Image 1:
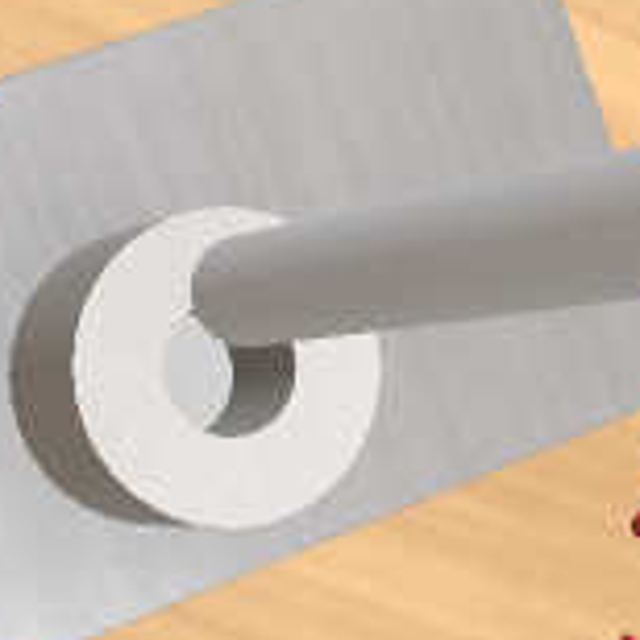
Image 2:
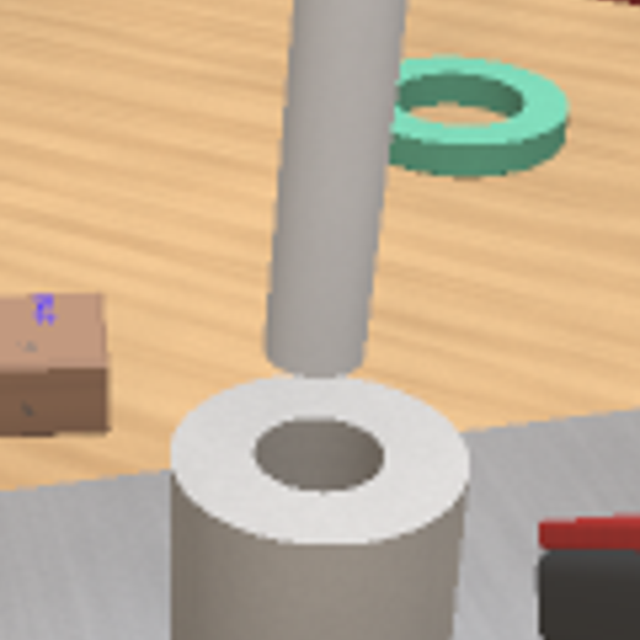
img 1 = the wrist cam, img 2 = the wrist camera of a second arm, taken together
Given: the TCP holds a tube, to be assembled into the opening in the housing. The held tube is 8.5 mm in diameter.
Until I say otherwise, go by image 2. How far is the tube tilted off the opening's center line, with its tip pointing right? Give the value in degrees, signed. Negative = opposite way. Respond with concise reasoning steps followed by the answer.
Tip at (313, 351)
30 mm back along its center line: (349, 8)
If it were straight, that would be at (330, 6)
The difference has a component of 19.3 px right
At about 13.51 px/mm, that's 19.3 / 13.51 = 1.4 mm
Its rear end leans asin(1.4 / 30) = 3° that way, so its tip points left
Final answer: -3
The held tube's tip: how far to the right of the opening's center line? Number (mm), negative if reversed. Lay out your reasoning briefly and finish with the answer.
Tip at (313, 351), opening at (319, 453)
Gap along the axis ≈ 6.6 mm
Pushed straight in, it lands at (310, 417)
Its miss has a component of 10.2 px left
Scale that way ≈ 11.96 px/mm
Offset = 10.2 / 11.96 = 0.9 mm
Final answer: -0.9
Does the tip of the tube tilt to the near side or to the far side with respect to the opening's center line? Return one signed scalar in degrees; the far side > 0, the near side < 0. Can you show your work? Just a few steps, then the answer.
If it were straight, the tube would be seen about 59° from end-on
It's seen about 59° from end-on
Its rear end leans 59 - 59 = 0°
Final answer: 0
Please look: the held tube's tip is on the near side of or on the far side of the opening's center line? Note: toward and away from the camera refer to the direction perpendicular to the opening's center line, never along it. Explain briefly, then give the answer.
Image 2: tip at (313, 351), opening at (319, 453)
Image 1: tip at (244, 291), opening at (229, 367)
Let g be the gap along the axis, d the offset away from image 2's camera, and s the offset to the right in image 2
s ≈ -0.8 mm
In image 2 it looks 8.5 mm out along the axis: 0.82 g + 0.57 d = 8.5
In image 1 it looks -5.5 mm across the axis (down is positive): -1.0 d + 0.08 s = -5.5
Solving: g = 6.6 mm, d = 5.4 mm
Final answer: Far side
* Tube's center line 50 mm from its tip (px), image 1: (563, 236)
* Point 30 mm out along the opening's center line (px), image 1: (374, 349)
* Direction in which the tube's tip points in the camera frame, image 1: [-0.42, 0.05, 0.90]
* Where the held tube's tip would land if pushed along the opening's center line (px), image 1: (216, 296)
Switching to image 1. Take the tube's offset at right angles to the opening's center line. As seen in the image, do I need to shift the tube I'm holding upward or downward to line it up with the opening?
downward
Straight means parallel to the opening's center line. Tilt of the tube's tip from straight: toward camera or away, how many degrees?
Toward, 3°
